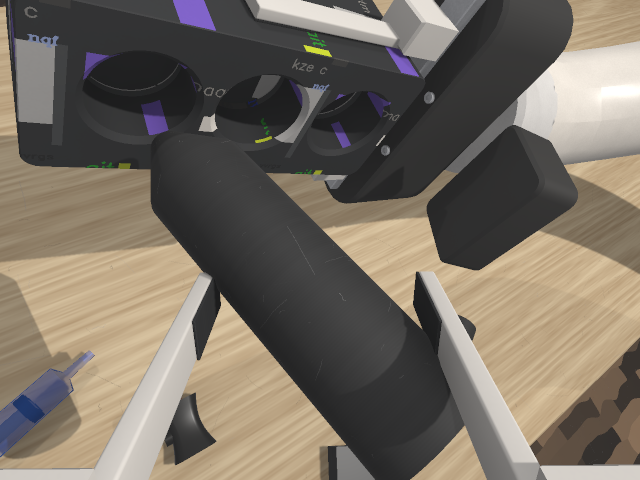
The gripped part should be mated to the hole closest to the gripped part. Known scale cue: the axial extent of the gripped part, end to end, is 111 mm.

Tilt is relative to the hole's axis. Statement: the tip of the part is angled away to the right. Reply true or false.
false

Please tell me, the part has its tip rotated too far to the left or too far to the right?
Too far to the left.

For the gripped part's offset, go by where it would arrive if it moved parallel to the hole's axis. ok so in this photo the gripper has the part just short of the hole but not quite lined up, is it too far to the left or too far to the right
too far to the right

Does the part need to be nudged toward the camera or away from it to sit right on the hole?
Toward it
